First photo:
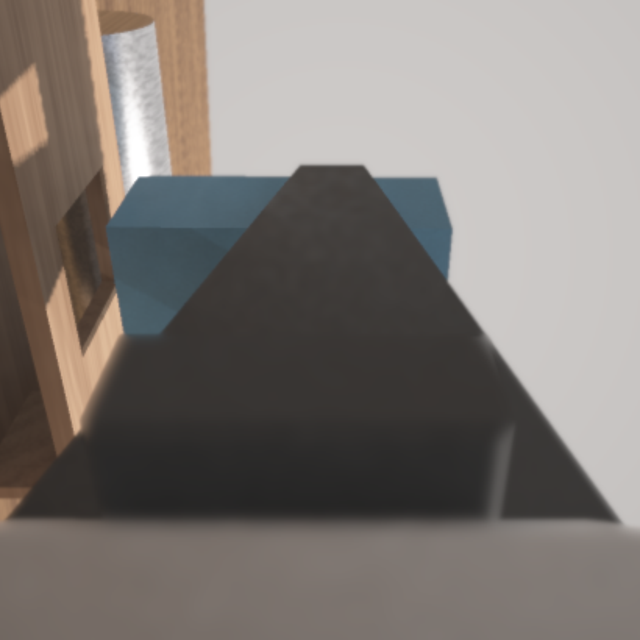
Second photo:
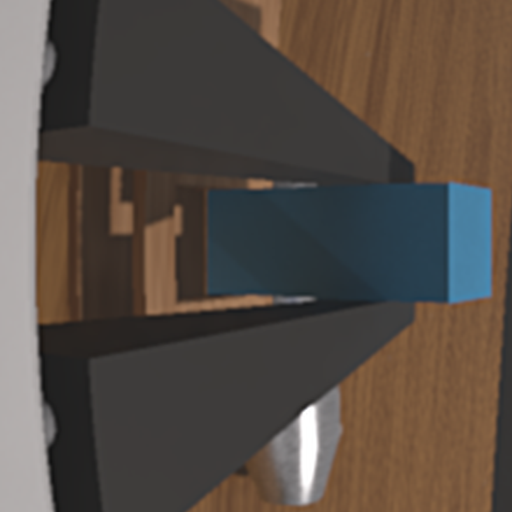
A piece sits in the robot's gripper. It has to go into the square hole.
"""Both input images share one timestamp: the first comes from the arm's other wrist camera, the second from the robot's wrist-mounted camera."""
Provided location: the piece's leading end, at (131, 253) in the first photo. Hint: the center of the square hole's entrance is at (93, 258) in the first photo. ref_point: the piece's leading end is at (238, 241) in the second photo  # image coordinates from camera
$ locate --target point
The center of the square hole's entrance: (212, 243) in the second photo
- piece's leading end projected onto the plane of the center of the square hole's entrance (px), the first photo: (94, 253)
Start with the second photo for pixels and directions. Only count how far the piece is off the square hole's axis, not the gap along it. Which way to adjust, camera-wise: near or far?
Near.
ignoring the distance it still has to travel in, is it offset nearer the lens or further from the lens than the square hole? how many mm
further from the lens, 1.1 mm
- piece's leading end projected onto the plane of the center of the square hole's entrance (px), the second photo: (215, 241)
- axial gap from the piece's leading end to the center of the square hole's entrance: 7.0 mm
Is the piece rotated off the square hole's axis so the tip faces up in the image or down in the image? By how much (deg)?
0°
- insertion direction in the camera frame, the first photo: [-1.00, 0.00, -0.01]
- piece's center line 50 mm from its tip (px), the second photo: (433, 242)
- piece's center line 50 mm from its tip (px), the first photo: (396, 255)
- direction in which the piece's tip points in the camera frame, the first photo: [-1.00, -0.01, -0.01]
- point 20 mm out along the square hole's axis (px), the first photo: (199, 258)
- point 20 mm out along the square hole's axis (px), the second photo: (280, 243)
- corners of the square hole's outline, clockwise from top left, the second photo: (177, 185), (245, 191), (245, 295), (177, 301)
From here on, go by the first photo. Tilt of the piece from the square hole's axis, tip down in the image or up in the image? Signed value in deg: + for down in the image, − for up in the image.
0
